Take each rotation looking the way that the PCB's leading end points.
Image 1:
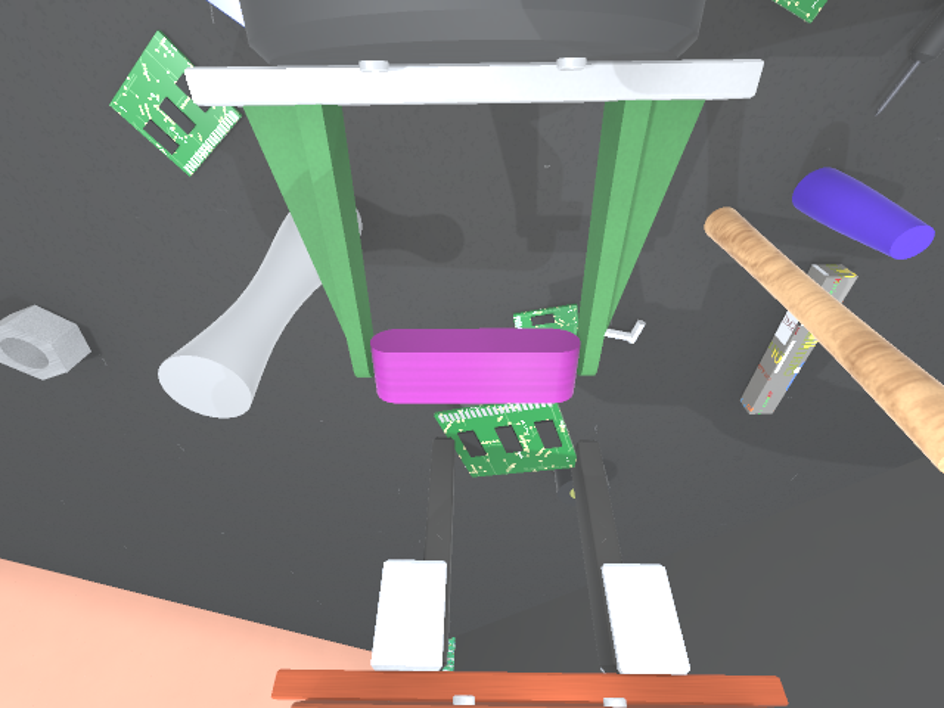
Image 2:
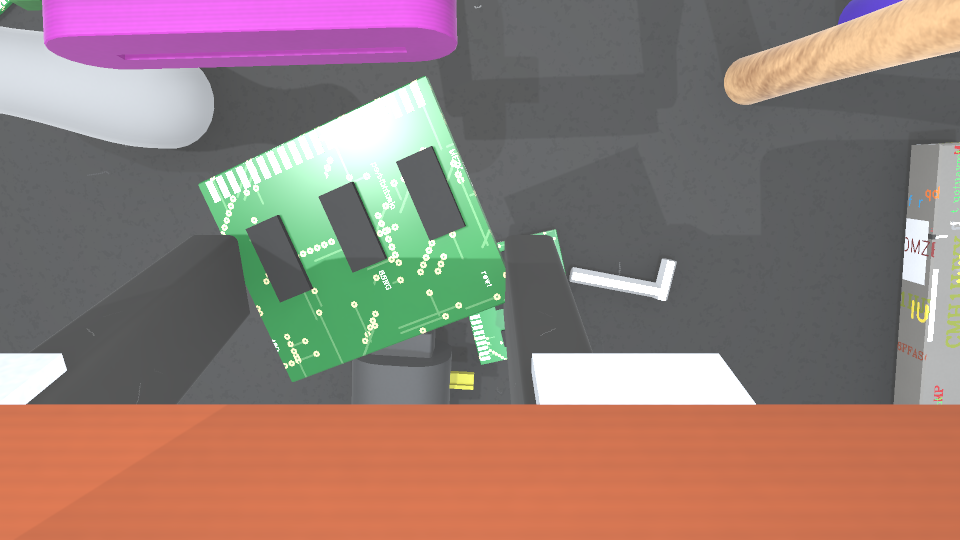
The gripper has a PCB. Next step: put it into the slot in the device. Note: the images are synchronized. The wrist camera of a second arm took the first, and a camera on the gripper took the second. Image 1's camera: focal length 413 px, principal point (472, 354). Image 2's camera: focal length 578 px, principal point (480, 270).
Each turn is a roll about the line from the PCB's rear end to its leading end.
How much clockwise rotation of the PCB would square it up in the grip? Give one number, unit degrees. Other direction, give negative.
9
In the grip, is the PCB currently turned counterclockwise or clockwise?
Counterclockwise
